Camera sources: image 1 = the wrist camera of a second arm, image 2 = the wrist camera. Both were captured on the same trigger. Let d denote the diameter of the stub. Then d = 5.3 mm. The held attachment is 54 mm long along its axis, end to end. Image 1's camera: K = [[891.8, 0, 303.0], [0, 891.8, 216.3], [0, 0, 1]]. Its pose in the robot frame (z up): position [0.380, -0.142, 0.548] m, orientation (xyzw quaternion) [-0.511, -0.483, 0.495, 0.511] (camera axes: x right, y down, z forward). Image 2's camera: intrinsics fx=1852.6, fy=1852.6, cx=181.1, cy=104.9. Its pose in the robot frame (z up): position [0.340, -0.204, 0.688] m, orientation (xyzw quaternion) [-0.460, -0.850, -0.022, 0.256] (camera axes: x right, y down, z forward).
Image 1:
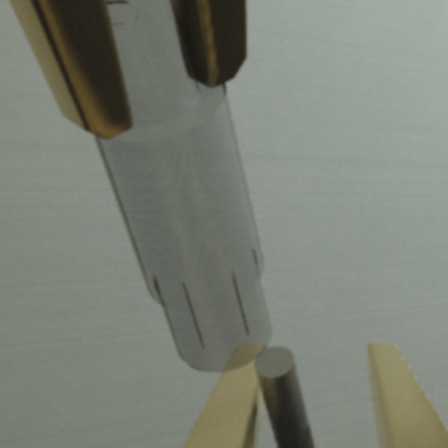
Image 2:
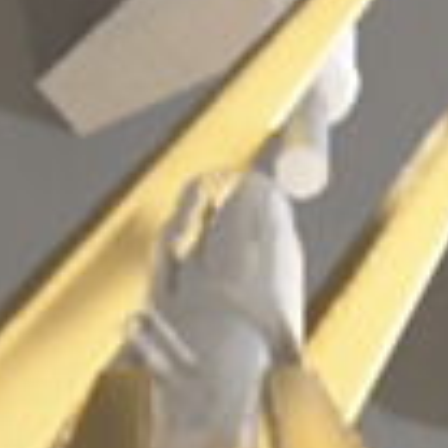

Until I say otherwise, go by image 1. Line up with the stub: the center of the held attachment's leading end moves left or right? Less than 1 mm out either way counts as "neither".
Right

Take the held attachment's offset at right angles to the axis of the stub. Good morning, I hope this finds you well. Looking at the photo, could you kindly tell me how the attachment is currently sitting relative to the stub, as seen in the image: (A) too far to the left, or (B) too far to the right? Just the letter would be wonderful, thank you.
A

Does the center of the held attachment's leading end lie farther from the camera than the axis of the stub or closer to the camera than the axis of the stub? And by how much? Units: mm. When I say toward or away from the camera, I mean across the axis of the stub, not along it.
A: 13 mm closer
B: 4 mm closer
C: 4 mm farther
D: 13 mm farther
B

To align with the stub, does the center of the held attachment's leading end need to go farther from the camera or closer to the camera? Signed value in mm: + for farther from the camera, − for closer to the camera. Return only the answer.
+4

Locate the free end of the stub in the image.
(274, 361)

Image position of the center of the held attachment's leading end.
(224, 335)

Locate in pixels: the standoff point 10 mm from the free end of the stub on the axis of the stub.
(260, 309)

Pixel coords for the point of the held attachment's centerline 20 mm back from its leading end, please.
(187, 205)

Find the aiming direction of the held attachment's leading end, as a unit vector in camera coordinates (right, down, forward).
[0.14, 0.76, 0.64]

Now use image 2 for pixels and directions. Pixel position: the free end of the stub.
(301, 172)

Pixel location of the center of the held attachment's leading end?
(230, 223)

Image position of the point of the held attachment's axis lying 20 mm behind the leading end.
(222, 301)

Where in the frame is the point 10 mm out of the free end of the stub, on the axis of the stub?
(299, 204)

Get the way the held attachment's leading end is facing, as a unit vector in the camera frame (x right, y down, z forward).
[0.06, -0.27, 0.96]

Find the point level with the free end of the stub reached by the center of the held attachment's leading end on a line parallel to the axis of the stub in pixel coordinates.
(236, 184)

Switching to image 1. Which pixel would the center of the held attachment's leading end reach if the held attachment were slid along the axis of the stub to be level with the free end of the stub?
(243, 397)

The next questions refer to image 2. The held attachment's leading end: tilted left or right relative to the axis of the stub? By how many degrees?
1° left
